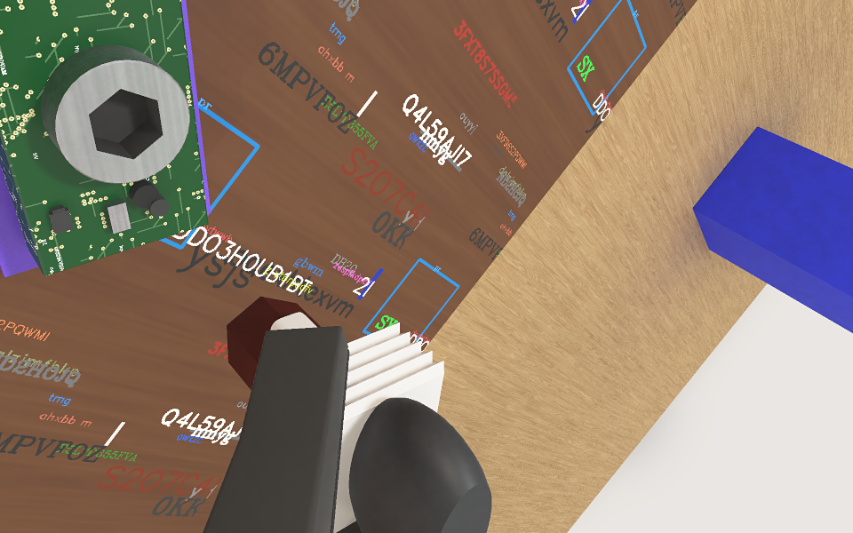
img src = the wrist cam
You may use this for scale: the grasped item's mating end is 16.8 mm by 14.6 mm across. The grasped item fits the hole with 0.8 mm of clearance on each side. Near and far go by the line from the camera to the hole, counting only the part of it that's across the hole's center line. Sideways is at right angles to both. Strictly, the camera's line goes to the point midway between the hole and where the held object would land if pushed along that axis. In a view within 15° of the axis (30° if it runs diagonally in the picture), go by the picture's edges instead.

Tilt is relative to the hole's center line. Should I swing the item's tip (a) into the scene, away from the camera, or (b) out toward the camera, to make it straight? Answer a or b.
b
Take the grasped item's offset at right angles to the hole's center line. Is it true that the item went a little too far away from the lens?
Yes
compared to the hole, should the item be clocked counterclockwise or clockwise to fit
counterclockwise
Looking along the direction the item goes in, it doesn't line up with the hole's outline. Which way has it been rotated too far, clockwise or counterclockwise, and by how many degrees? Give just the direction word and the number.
clockwise 4
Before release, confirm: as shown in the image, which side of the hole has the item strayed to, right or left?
Left
